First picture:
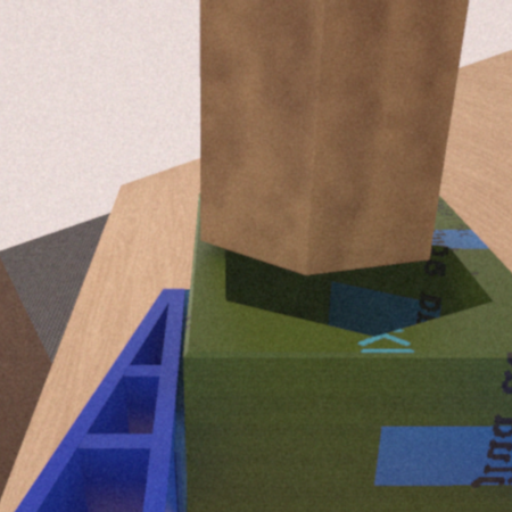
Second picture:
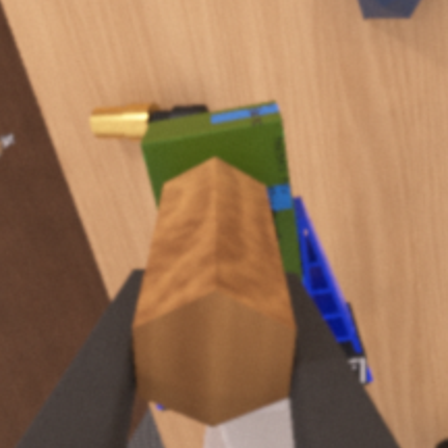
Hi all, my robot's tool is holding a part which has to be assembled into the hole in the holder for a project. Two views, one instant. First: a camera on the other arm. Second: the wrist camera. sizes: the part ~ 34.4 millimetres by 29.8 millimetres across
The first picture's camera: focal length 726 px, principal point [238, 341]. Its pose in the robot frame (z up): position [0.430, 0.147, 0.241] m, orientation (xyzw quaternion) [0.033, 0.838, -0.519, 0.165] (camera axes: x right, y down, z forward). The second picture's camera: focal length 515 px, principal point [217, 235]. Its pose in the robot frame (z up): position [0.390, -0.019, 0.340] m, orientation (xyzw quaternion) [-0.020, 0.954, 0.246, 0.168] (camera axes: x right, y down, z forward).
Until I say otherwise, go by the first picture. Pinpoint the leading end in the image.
[317, 228]

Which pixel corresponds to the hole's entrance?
[348, 271]

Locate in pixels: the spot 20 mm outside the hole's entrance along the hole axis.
[362, 107]

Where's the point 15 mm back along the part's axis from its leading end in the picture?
[326, 118]

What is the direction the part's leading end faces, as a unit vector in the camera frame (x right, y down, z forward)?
[-0.02, 0.88, 0.47]

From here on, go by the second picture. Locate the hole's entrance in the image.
[229, 243]

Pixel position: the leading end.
[214, 211]

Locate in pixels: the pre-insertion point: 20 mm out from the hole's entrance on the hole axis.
[230, 278]

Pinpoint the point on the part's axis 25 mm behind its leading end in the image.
[214, 254]

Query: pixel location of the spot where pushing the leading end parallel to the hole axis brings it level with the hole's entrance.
[214, 209]

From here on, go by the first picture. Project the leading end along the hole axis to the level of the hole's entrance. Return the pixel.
[317, 238]

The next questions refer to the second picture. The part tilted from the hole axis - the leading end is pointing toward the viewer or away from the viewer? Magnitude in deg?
0.5° toward

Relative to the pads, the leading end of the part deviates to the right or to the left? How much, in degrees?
0.7° left

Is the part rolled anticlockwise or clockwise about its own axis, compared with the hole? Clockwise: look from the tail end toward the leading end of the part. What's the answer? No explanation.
clockwise

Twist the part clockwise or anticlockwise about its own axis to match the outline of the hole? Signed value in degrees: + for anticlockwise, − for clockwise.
11.5

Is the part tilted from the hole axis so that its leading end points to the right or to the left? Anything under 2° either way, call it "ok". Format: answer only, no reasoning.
ok

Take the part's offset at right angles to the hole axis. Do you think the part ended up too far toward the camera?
Yes

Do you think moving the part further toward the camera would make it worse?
Yes
